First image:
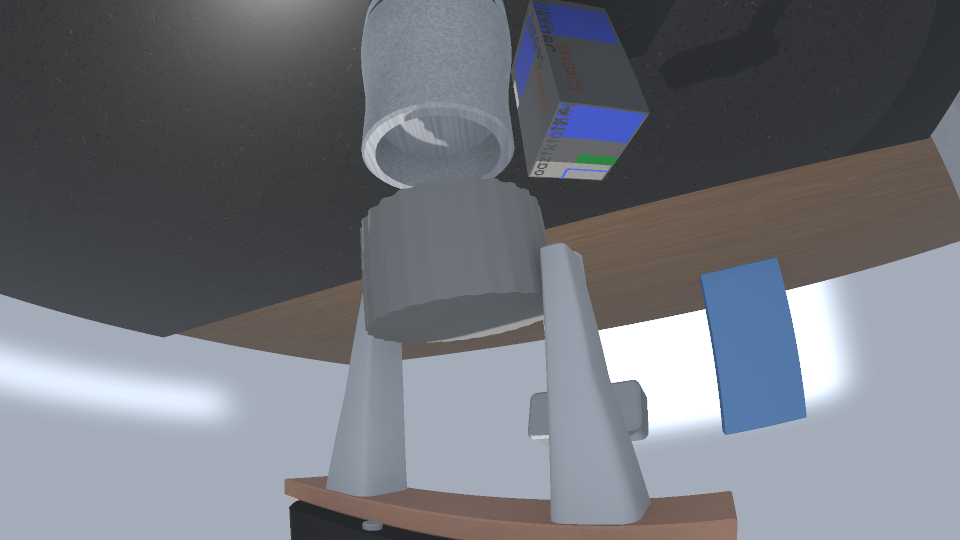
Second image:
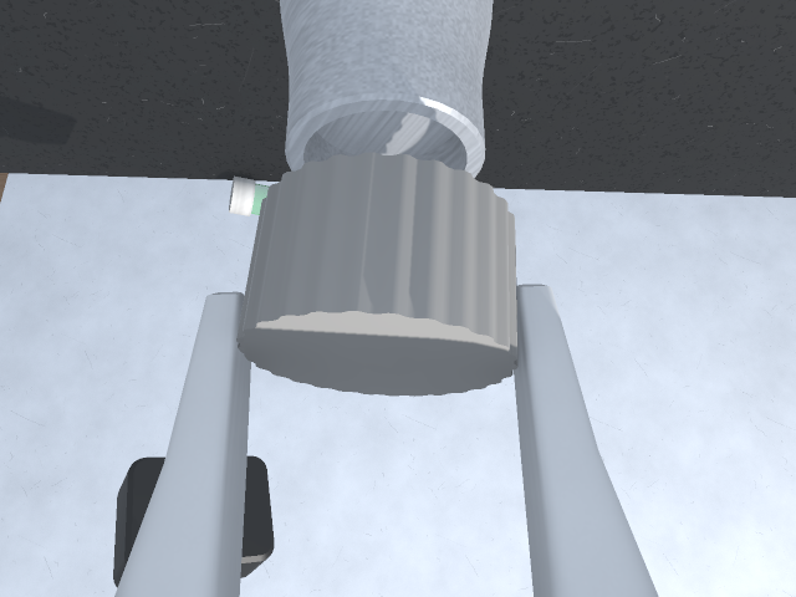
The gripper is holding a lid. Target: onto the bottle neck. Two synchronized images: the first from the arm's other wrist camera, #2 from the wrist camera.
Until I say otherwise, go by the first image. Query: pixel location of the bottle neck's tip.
(438, 156)
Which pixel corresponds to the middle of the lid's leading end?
(451, 226)
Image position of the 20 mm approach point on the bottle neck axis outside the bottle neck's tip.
(439, 215)
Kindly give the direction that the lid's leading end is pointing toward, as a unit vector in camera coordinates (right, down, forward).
[-0.14, -0.94, 0.32]
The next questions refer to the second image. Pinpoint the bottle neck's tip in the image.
(385, 163)
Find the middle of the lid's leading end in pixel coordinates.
(387, 230)
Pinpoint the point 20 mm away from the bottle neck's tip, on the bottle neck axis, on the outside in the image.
(384, 242)
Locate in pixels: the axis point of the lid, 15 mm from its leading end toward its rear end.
(382, 297)
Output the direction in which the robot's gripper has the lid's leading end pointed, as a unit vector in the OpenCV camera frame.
[0.06, -0.92, 0.39]
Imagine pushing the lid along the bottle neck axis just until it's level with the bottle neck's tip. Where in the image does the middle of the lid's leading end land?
(388, 146)
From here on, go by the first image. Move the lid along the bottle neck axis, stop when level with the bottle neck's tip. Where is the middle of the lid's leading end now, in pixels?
(448, 167)
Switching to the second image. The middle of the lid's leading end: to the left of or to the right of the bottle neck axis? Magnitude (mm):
0.6 mm right
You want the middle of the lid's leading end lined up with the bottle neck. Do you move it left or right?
Left
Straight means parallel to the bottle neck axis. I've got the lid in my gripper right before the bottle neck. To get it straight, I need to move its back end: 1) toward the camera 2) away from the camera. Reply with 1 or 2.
2
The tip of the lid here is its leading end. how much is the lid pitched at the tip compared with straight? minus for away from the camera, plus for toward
-3°
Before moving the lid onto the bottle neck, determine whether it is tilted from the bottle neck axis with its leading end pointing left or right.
Right
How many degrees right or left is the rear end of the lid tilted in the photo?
4° left.
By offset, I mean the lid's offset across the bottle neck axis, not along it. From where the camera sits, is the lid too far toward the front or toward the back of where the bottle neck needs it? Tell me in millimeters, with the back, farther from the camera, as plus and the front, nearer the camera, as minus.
-6.5 mm
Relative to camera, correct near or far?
Far
